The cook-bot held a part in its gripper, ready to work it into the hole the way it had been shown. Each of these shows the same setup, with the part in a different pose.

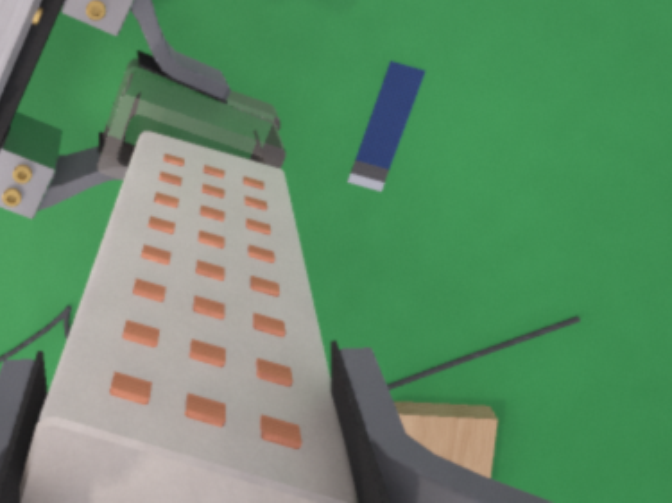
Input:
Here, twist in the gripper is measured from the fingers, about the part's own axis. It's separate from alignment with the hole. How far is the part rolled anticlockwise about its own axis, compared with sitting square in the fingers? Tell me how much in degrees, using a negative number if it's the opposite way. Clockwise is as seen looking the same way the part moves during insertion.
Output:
-19
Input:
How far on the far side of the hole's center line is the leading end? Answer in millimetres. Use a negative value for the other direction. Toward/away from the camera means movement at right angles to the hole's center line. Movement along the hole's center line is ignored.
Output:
-0.7
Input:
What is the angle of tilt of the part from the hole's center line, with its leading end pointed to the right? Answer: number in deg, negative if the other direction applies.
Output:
2
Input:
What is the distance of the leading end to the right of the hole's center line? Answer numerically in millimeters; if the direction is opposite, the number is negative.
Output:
4.0
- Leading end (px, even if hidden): [206, 175]

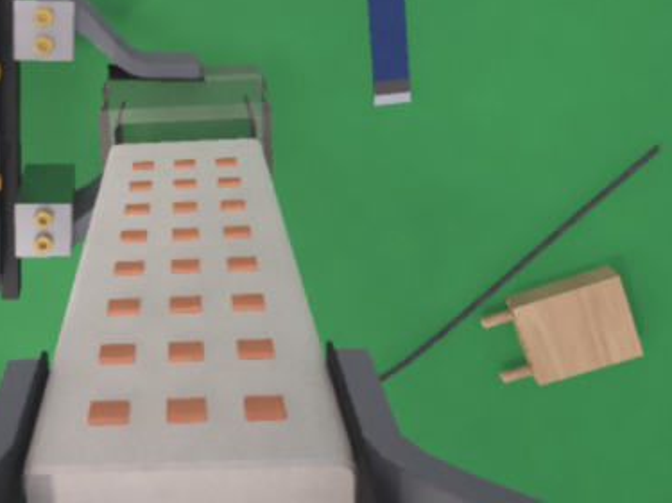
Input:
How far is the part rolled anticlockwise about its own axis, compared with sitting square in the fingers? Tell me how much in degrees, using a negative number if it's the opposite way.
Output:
0
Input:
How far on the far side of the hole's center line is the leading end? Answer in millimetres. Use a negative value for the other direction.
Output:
0.0
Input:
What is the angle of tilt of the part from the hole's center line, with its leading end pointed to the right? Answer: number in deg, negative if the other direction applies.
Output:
0
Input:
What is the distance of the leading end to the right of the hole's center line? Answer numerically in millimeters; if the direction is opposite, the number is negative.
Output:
0.0
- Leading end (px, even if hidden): [186, 167]

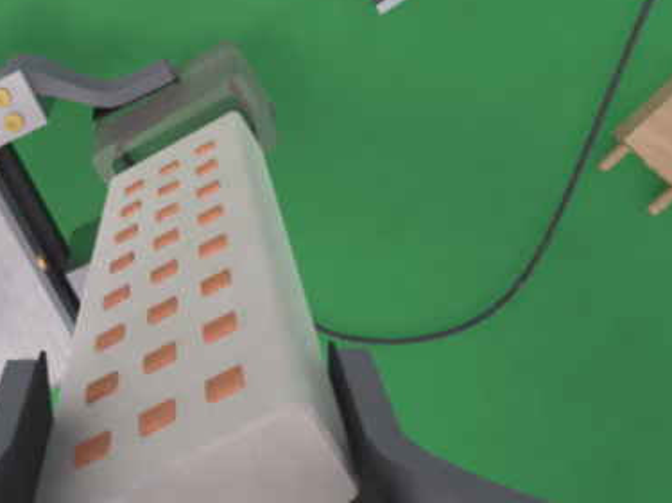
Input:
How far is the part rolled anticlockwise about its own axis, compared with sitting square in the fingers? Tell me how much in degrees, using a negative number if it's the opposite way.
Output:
28
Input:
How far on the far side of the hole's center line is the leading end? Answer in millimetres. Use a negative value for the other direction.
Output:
0.3
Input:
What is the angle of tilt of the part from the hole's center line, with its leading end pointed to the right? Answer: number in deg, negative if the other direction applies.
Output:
0
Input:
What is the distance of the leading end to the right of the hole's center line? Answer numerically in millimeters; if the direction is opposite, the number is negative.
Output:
0.2
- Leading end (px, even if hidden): [185, 167]

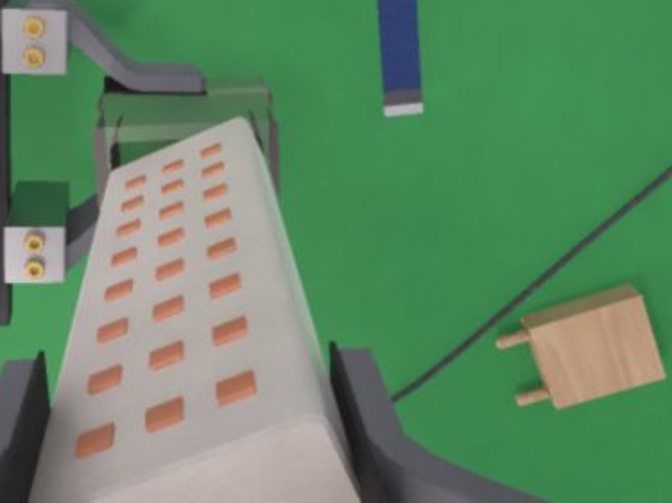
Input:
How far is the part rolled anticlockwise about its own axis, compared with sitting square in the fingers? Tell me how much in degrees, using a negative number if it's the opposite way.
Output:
22
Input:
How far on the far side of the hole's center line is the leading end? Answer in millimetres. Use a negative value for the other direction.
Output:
-0.1
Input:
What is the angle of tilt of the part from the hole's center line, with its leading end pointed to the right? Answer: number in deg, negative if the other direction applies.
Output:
0
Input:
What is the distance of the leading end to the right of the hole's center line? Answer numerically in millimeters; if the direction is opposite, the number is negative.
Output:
-0.1
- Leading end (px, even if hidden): [186, 167]

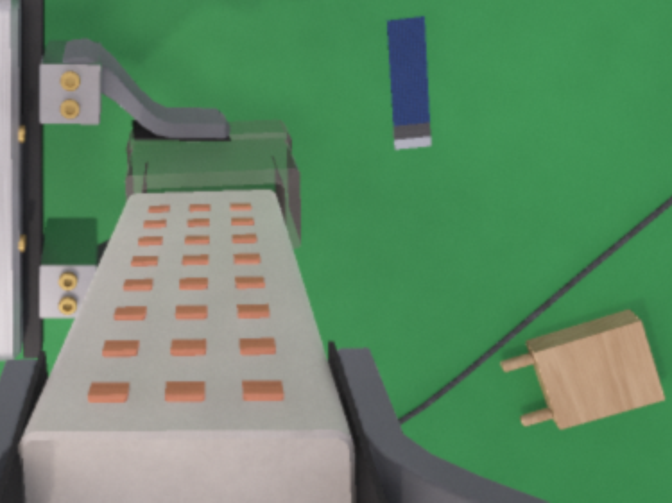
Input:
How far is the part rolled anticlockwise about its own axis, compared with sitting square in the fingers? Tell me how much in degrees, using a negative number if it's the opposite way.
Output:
0
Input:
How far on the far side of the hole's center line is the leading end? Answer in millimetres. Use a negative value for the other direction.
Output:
-3.2
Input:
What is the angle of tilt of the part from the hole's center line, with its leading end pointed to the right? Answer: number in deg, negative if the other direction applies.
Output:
2
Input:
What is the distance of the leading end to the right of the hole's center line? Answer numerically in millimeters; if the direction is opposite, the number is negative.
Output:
-3.1
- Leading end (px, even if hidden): [202, 218]
